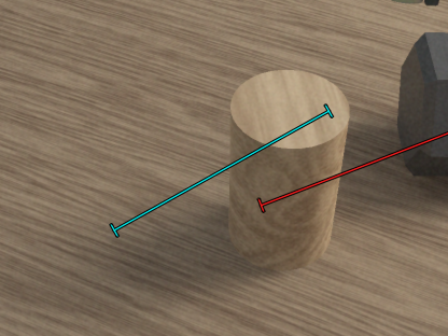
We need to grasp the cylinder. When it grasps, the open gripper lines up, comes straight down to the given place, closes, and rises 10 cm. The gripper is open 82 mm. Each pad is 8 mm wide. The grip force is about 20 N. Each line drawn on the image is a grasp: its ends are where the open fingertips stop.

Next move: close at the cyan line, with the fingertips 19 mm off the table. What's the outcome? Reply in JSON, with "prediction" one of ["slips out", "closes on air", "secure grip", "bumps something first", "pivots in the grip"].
{"prediction": "slips out"}
